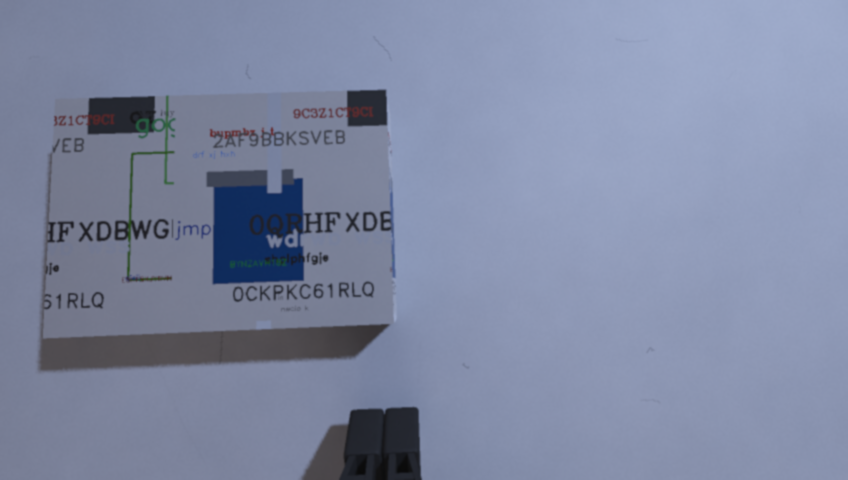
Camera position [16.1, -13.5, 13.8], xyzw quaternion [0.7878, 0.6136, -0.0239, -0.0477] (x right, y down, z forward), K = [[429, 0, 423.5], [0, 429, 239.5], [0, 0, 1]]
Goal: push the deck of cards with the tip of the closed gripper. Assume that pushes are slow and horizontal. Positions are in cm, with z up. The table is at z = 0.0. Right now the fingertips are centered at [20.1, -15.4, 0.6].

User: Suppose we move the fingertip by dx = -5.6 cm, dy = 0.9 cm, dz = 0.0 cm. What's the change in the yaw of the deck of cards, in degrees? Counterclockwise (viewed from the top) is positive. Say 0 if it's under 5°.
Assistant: 25
